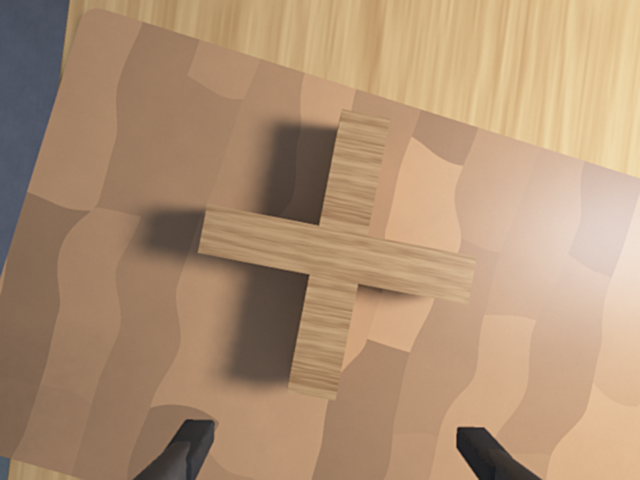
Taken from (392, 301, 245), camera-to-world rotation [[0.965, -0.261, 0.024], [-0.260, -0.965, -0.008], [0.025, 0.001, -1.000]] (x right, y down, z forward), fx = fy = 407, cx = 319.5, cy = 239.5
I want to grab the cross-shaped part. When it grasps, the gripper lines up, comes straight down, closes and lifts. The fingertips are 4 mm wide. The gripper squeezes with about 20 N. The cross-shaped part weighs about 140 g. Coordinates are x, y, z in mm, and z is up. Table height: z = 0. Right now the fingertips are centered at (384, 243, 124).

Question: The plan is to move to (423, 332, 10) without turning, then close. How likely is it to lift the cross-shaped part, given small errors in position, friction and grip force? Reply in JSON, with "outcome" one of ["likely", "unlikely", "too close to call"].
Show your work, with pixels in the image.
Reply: Open fingertips: (284, 172) and (409, 177)
Their height above the table: 10 mm
Way in: clear.
The fingers overlap it by 23 mm from their tips.
Width at the pads: 26 mm
Once gripped, the pads press on it about 5° from head-on.
Weight: about 140 g
Center of mass: (336, 253), 46 mm horizontally from the middle of where it's gripped
The pads can hold that.
Answer: {"outcome": "likely"}

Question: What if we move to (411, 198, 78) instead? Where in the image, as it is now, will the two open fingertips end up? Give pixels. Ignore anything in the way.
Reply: (331, 467) and (504, 471)

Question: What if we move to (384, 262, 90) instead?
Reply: (222, 339) and (410, 345)

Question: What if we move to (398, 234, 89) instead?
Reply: (275, 402) and (462, 407)

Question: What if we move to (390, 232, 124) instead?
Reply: (241, 460) and (481, 466)

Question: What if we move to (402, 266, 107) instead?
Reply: (257, 329) and (469, 336)

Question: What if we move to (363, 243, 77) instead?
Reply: (191, 391) and (366, 396)
